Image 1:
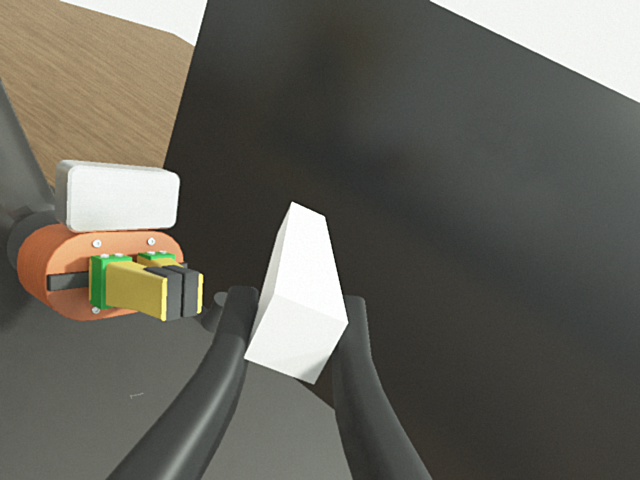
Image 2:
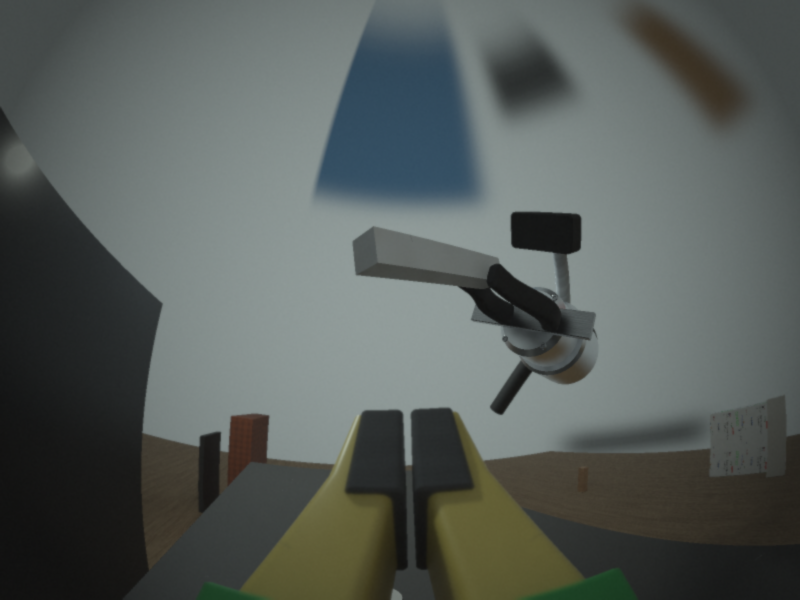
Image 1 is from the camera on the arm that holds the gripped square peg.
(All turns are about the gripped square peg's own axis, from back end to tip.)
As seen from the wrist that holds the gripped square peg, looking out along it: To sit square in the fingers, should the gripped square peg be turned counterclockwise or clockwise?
counterclockwise

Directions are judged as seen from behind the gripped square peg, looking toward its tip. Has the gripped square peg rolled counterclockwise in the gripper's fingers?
no

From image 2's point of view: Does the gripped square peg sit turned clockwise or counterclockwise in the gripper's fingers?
counterclockwise

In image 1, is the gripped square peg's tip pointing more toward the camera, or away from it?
away

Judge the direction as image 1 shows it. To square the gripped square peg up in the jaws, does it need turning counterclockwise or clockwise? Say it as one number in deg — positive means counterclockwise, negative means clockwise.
19
